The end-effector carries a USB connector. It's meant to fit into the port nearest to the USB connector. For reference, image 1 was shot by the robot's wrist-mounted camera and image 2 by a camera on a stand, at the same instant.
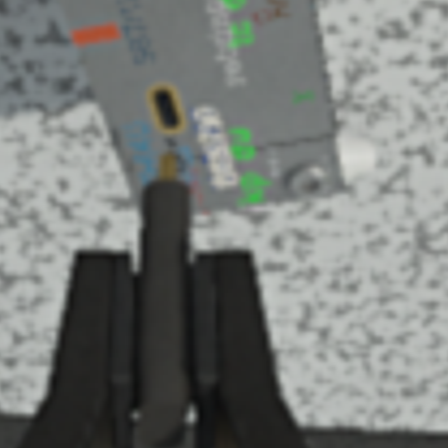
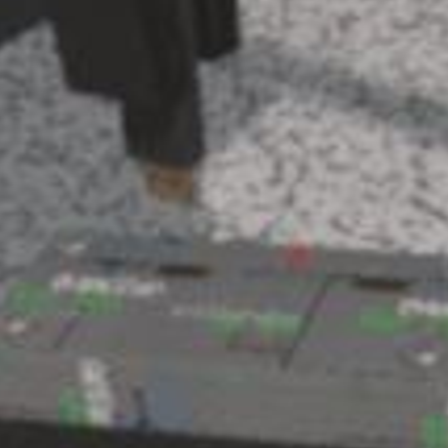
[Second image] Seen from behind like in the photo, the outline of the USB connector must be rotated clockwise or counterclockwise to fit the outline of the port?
counterclockwise

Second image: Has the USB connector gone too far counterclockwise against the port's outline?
No
